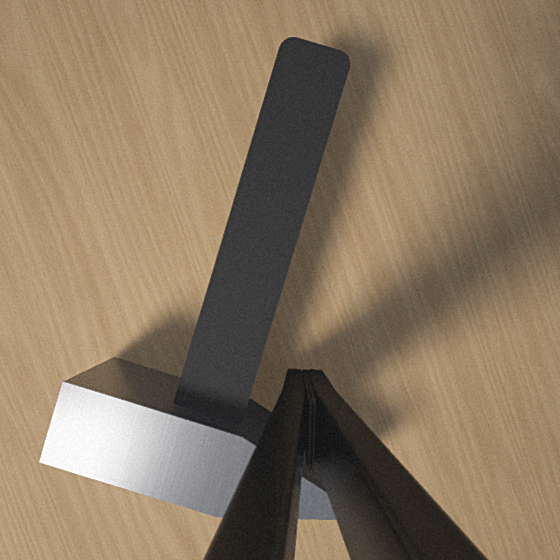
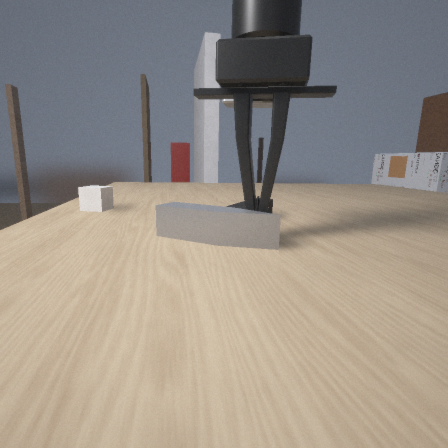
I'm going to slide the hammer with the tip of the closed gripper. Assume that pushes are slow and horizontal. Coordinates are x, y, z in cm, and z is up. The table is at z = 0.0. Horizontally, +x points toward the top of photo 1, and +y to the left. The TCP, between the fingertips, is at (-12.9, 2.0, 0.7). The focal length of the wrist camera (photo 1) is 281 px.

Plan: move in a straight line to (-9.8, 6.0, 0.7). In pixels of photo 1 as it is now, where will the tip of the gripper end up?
(212, 324)

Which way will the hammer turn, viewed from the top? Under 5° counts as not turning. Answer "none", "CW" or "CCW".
CCW
